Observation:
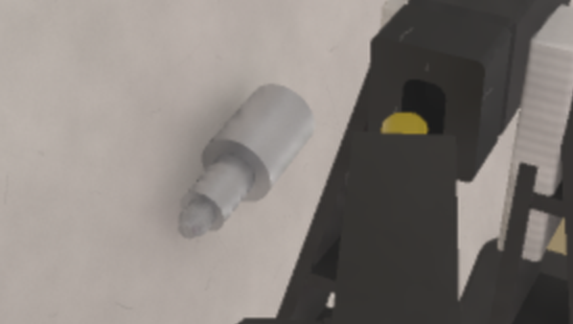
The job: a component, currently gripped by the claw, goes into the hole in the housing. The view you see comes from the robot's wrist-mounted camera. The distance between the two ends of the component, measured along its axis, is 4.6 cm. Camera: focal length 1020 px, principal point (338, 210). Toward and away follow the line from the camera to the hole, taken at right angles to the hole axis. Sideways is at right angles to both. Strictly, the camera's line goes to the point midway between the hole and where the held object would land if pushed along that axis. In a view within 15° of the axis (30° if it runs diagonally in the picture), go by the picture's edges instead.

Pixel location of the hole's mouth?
(423, 111)
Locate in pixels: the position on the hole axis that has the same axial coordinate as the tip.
(405, 134)
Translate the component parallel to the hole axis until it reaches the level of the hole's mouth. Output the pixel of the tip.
(421, 111)
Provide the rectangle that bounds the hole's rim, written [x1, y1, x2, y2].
[400, 78, 446, 143]
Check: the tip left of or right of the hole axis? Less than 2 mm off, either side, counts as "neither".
neither
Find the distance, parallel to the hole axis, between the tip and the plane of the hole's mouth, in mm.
5 mm
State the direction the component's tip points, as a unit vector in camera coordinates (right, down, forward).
[0.08, -0.64, 0.76]
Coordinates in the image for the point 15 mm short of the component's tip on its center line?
(399, 233)
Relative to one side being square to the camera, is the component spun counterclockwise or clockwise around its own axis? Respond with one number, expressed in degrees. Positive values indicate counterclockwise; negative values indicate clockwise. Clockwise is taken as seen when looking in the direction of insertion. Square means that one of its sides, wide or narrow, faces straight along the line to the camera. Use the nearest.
0
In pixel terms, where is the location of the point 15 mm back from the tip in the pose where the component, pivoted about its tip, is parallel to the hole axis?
(337, 221)
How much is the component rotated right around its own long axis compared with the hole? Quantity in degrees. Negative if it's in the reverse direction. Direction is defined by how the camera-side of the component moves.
0
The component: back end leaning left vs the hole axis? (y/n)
No
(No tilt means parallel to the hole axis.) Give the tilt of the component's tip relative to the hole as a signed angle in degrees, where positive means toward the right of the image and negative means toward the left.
-20°
